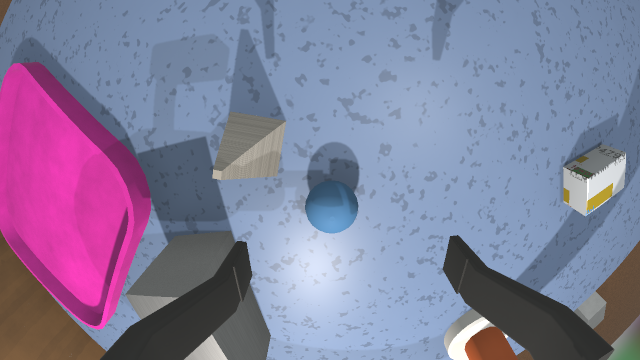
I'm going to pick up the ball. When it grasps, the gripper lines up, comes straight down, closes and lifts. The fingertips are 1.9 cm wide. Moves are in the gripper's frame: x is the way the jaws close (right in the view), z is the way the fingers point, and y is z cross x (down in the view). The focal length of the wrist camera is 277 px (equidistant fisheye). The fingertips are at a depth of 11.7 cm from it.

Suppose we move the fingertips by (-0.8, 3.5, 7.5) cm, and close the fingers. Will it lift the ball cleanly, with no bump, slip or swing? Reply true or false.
false
